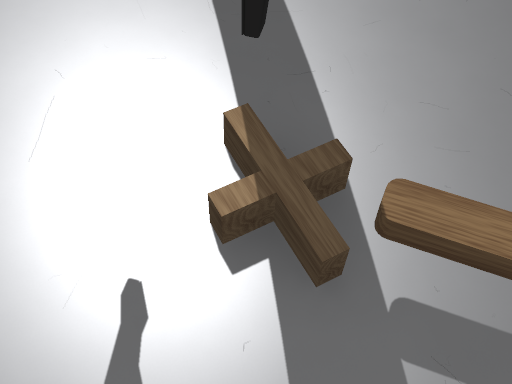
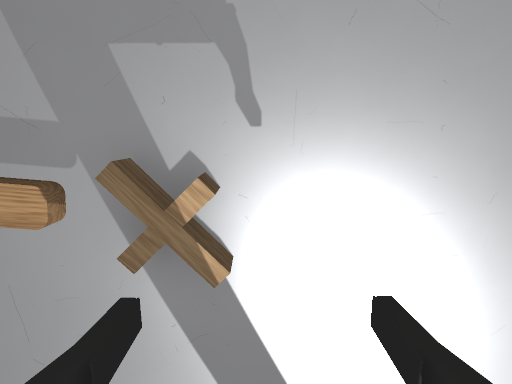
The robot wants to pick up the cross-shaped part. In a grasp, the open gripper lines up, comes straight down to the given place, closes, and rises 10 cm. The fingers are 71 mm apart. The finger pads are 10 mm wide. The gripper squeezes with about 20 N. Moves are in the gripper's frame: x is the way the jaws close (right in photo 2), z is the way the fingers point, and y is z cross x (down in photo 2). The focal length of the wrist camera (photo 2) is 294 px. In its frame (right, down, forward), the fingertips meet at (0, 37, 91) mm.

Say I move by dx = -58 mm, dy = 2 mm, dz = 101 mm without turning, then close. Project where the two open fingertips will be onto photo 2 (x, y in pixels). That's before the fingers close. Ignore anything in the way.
(110, 224) and (220, 223)

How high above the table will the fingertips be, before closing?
12 mm

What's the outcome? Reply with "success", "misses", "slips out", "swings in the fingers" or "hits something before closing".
success
